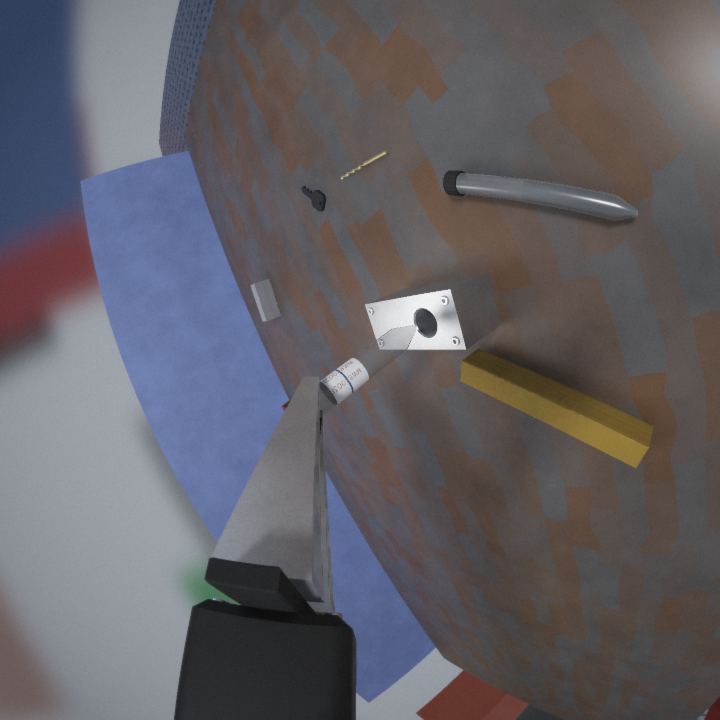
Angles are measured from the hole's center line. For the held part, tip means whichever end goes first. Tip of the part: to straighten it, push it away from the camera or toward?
Away
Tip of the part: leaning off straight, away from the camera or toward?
Toward
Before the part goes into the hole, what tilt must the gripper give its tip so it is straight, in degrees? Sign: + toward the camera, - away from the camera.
-8°
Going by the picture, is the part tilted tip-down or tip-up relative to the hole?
tip-up
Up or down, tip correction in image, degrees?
Down 9°
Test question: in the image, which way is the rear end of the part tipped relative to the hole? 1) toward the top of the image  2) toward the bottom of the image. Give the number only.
2
